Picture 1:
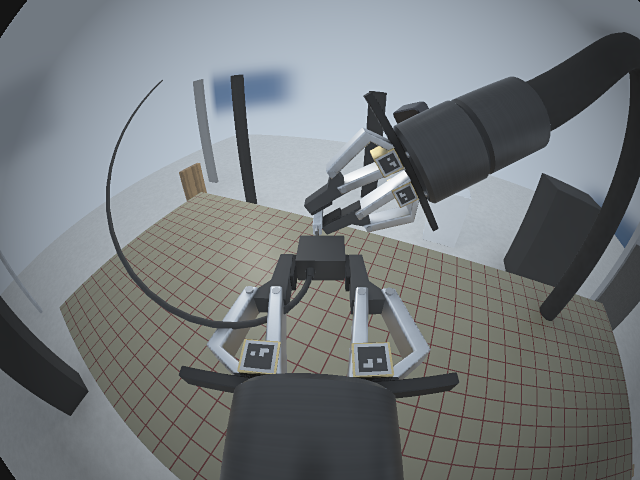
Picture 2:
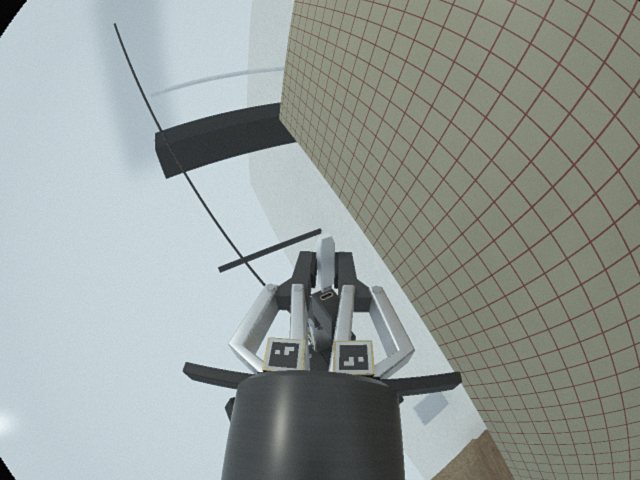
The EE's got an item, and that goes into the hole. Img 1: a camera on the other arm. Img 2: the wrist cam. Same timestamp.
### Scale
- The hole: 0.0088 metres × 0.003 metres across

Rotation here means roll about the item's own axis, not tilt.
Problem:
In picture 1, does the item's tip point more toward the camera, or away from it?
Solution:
toward

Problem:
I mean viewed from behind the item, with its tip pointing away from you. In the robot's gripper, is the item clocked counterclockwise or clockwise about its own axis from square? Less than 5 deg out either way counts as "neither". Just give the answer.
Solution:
counterclockwise

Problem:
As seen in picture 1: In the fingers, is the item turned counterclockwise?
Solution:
no

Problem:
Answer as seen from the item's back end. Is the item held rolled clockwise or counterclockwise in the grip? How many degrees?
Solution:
counterclockwise, 31 deg
